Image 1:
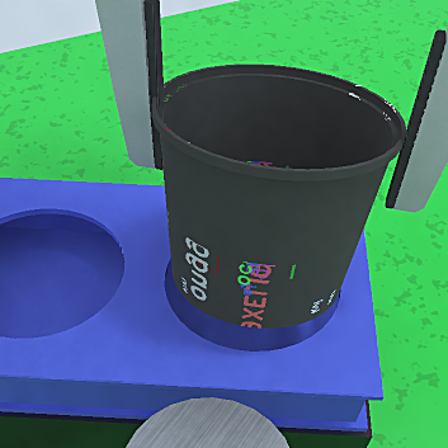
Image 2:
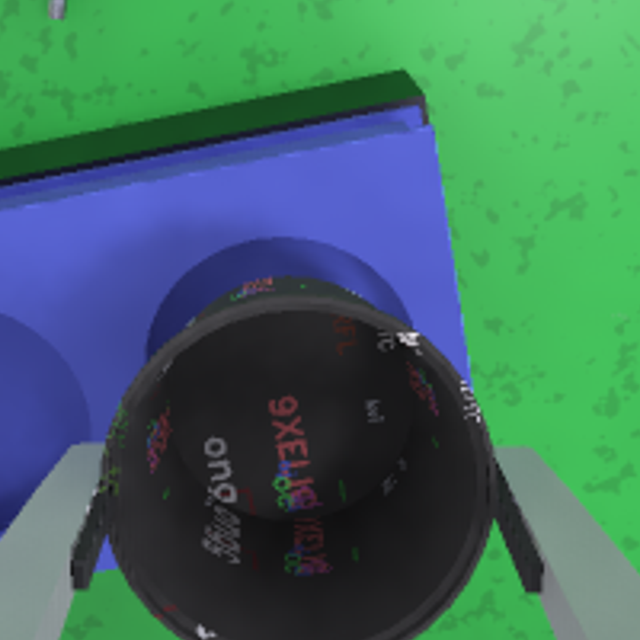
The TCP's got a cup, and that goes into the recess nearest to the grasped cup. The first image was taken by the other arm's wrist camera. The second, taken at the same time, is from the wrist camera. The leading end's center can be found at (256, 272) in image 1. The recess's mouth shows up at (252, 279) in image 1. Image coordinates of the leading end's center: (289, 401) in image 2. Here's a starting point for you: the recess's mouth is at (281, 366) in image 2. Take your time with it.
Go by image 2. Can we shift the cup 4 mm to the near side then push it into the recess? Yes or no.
No. Tilt the cup's tail end 11 degrees to the far side, pivoting on its leading end. Then make that move, and push it straight in.
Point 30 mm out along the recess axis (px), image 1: (260, 200)
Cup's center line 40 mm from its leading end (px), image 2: (297, 476)
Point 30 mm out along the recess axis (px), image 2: (284, 442)
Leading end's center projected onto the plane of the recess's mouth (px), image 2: (289, 384)
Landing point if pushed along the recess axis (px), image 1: (254, 289)
